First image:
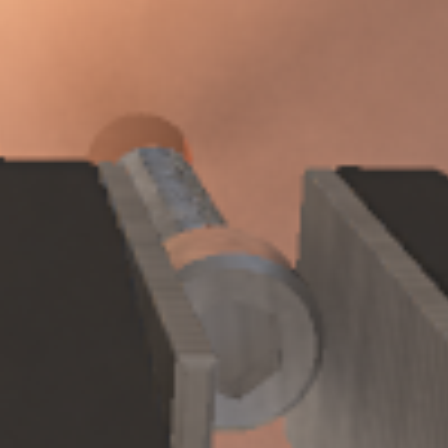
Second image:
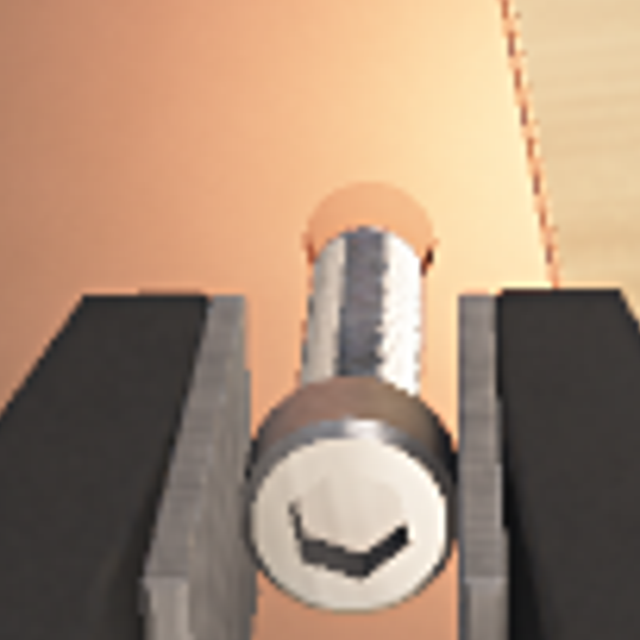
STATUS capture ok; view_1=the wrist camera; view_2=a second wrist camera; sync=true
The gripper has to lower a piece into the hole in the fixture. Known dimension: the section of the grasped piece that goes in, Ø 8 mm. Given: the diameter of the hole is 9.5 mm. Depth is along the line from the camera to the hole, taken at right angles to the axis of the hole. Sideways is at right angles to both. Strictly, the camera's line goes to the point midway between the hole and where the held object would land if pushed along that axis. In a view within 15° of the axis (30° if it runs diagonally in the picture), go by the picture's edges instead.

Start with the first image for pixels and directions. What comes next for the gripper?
It's lined up and straight, so slide it straight in.
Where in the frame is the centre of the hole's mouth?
(139, 164)
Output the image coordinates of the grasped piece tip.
(150, 188)
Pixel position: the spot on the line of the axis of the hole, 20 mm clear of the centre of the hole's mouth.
(174, 231)
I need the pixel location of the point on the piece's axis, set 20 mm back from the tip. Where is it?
(188, 263)
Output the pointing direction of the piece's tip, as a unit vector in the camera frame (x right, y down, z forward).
[0.02, -0.20, 0.98]
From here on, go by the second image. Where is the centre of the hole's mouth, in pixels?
(369, 243)
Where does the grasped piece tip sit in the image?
(367, 277)
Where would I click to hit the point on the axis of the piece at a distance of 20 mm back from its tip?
(358, 396)
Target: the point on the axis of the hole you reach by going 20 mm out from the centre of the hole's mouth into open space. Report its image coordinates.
(360, 353)
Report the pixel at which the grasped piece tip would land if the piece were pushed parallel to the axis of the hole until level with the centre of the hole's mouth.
(370, 240)
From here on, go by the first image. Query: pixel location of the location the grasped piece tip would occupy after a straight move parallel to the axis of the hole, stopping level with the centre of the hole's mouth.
(138, 166)
